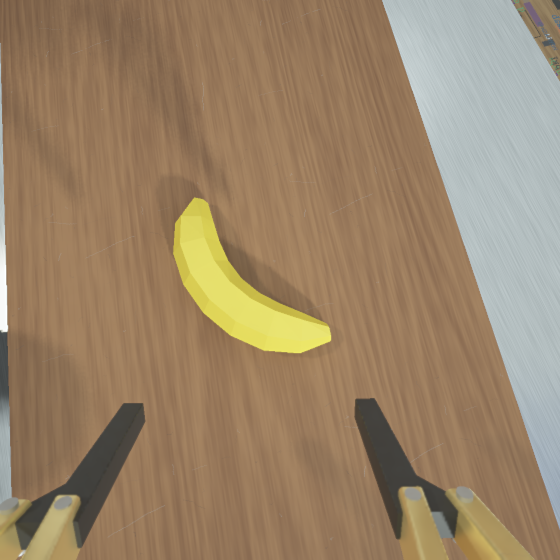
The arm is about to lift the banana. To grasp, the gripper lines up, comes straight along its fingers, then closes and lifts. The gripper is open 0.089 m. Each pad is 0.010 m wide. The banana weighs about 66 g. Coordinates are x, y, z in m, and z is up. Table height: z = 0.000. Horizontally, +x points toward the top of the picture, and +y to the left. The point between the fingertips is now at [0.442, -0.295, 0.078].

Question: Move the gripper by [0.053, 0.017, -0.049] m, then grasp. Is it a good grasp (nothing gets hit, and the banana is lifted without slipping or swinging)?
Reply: No
